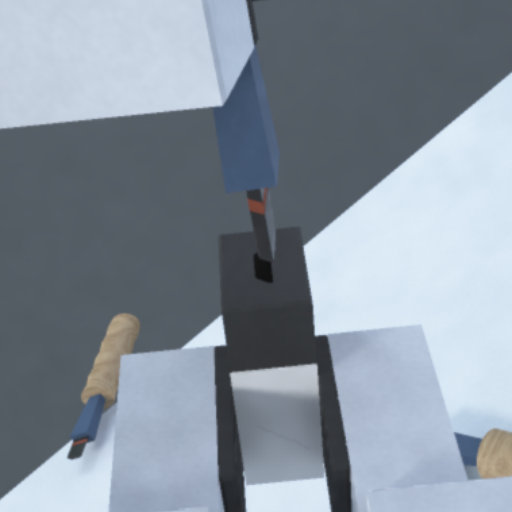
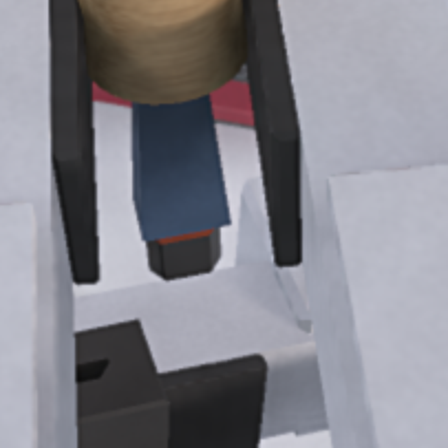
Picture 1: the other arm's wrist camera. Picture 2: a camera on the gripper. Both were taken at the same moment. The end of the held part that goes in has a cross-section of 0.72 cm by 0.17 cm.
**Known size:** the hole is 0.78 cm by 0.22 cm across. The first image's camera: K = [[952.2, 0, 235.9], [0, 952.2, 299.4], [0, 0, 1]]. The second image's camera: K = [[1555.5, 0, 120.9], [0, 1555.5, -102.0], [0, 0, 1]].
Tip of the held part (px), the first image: (267, 246)
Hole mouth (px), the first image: (262, 265)
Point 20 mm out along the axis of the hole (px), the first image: (247, 122)
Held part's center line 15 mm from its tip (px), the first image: (243, 118)
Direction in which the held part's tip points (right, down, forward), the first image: [0.18, 0.84, 0.52]
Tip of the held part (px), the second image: (187, 270)
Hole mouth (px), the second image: (73, 374)
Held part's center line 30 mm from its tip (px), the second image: (166, 53)
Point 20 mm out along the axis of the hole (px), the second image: (70, 231)
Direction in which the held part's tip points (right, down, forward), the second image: [0.08, 0.76, 0.64]
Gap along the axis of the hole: 11 mm
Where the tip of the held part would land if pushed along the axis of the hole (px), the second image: (184, 344)
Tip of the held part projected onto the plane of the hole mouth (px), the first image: (275, 323)
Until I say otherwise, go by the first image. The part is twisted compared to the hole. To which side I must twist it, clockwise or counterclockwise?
Counterclockwise
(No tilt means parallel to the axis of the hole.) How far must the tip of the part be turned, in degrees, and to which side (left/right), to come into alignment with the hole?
4 degrees, left
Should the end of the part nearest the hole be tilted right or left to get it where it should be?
left
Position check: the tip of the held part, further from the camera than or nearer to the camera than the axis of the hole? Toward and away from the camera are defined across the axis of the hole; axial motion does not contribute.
Nearer
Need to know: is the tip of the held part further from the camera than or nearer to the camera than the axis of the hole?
Nearer
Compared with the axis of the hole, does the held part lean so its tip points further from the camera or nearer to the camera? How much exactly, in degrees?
Nearer, 6 degrees
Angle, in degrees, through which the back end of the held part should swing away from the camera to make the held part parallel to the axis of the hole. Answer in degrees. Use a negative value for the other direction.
-6
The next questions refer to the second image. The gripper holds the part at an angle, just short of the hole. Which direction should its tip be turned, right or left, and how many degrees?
Left, 5 degrees
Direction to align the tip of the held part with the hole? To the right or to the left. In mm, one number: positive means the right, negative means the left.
-11
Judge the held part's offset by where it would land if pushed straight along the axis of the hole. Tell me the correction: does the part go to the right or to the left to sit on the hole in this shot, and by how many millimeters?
To the left, 11 millimeters
